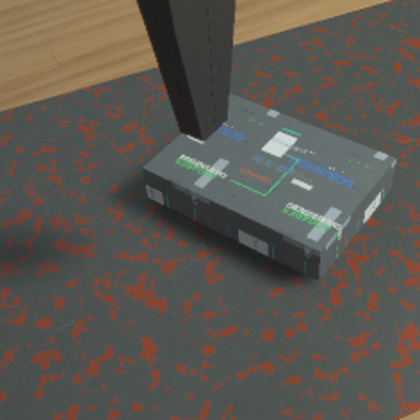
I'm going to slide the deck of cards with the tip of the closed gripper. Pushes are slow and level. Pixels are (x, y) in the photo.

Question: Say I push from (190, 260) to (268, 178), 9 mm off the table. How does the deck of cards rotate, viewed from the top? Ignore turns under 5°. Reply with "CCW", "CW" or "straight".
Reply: straight
